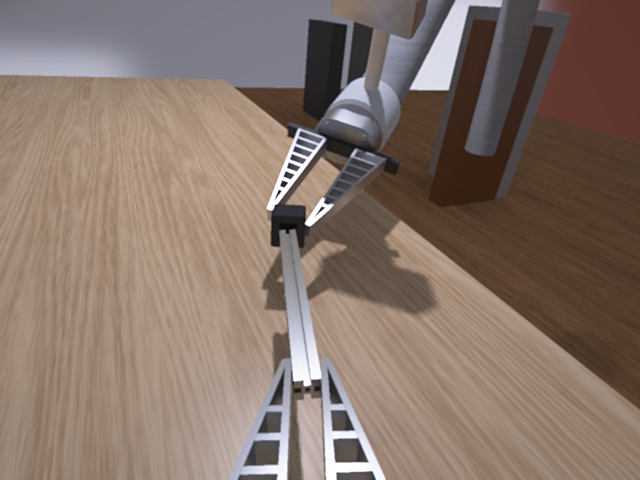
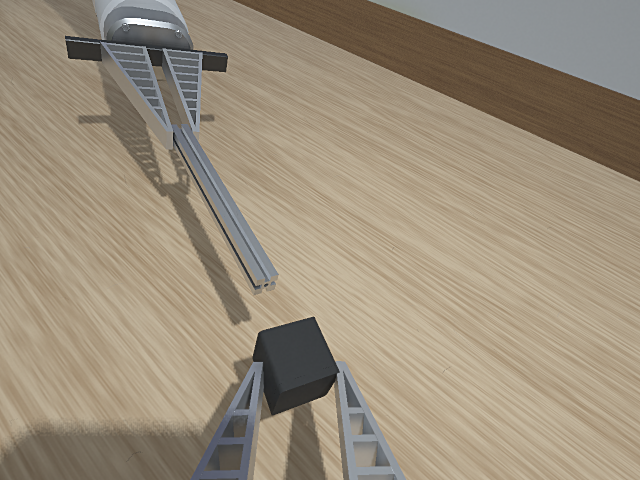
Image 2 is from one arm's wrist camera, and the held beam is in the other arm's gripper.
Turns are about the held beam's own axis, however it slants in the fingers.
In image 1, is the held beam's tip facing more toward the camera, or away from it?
Away
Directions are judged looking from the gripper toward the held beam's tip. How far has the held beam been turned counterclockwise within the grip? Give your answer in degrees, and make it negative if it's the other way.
-0.2
